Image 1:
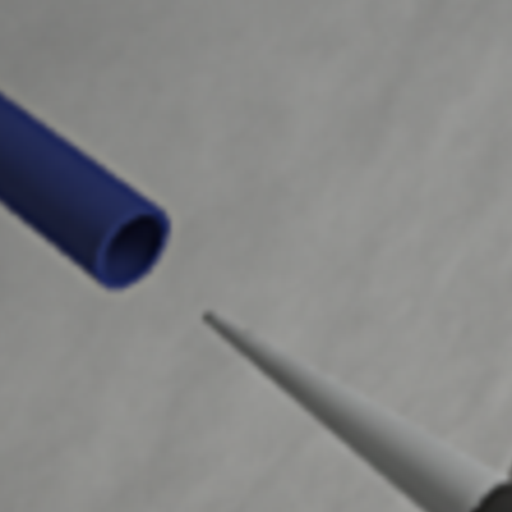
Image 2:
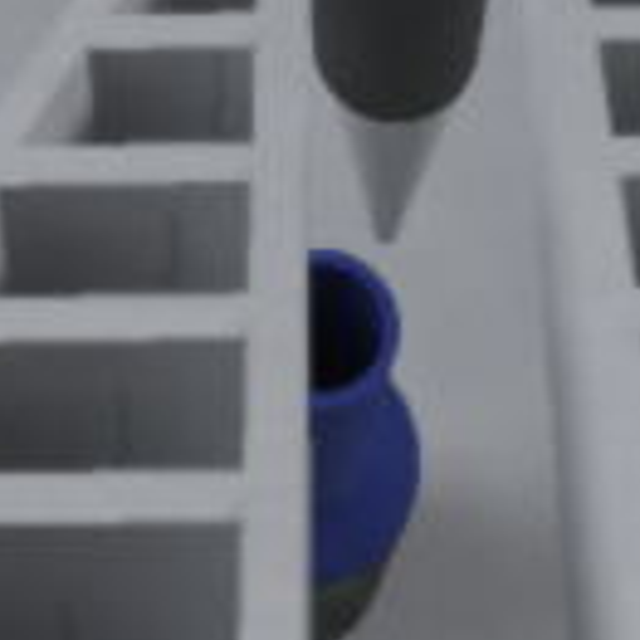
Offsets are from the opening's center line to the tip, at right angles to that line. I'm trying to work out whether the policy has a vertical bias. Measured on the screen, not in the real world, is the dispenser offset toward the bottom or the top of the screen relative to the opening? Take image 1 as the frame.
Bottom
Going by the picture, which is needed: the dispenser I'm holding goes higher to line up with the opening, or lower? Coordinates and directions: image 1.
higher
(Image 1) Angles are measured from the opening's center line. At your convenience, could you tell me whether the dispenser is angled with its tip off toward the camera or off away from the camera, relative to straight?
Away
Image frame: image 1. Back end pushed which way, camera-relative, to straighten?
Away from the camera.
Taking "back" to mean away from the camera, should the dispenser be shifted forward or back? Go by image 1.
forward
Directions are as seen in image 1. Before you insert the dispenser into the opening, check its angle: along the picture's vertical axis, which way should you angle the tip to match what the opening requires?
Up
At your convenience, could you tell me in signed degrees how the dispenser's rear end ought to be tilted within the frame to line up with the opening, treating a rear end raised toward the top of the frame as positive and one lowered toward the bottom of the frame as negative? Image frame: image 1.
-2°
